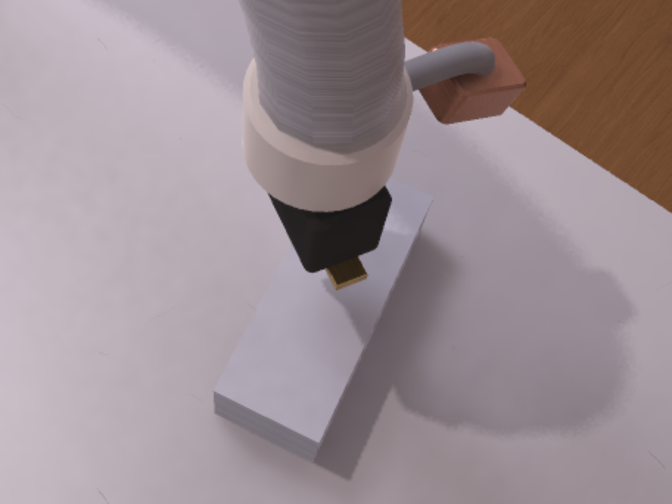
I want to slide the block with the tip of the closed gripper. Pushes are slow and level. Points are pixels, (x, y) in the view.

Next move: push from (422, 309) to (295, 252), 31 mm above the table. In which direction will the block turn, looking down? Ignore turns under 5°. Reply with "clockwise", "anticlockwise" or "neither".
anticlockwise
